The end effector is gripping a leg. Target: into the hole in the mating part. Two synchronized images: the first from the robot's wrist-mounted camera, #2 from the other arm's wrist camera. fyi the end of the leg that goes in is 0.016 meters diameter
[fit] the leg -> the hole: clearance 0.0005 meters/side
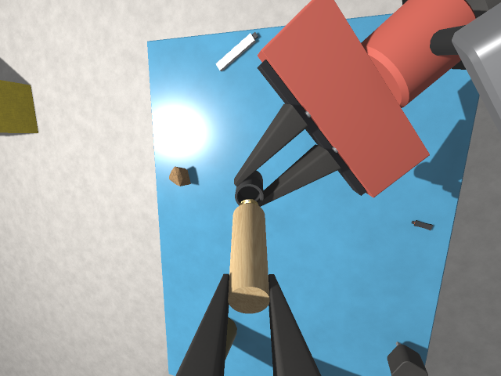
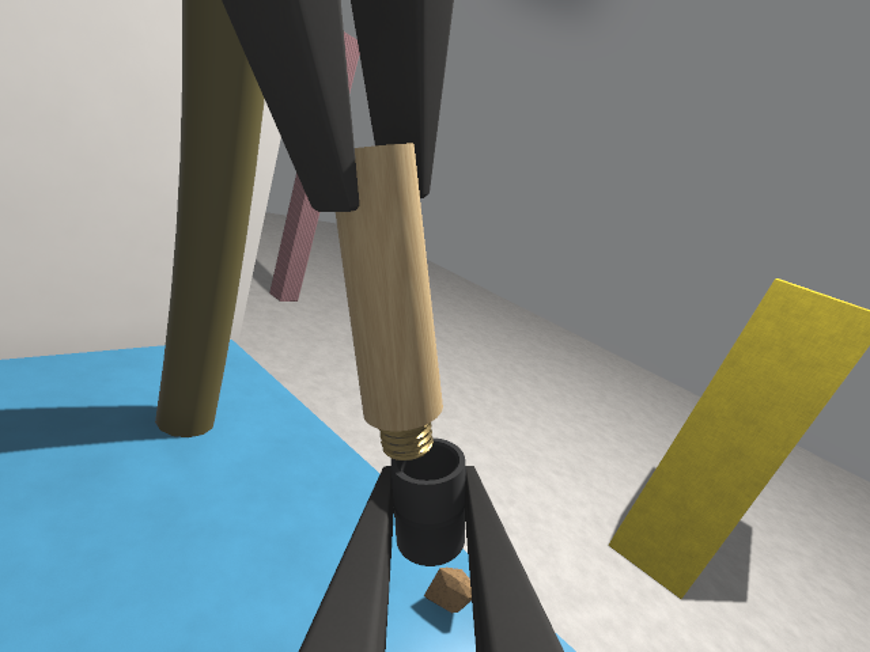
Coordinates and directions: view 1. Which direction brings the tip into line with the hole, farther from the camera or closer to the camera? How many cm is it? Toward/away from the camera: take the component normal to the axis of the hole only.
closer, 0.81 cm
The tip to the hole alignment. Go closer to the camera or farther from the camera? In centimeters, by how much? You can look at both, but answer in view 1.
closer, 0.81 cm
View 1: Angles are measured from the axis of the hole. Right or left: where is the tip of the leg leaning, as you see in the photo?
left
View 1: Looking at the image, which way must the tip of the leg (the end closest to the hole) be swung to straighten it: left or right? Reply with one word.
right
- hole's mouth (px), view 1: [249, 197]
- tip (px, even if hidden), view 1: [248, 206]
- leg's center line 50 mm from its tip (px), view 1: [248, 252]
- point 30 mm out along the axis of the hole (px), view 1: [247, 218]
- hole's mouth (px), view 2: [427, 459]
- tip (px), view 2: [407, 445]
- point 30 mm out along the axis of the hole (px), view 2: [424, 367]
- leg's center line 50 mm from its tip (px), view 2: [387, 286]
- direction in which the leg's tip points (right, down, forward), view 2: [0.09, 0.93, 0.36]
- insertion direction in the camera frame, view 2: [0.03, 0.93, 0.37]
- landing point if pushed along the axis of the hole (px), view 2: [407, 448]
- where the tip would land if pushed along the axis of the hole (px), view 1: [249, 206]
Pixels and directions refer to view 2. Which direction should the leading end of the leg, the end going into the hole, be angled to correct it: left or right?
left
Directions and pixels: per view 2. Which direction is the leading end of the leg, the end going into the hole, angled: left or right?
right
